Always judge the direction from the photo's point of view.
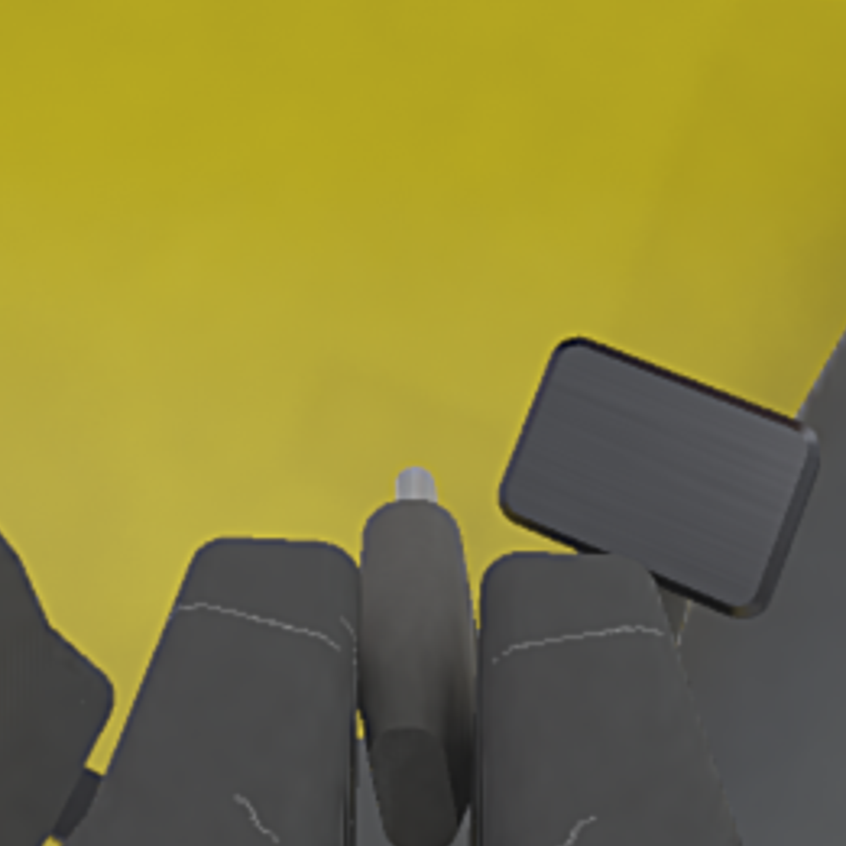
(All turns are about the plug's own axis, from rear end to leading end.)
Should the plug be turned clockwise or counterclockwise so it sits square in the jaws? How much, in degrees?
Clockwise, 11°
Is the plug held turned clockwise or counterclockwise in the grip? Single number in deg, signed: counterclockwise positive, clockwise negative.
+11
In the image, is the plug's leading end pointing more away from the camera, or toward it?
Away
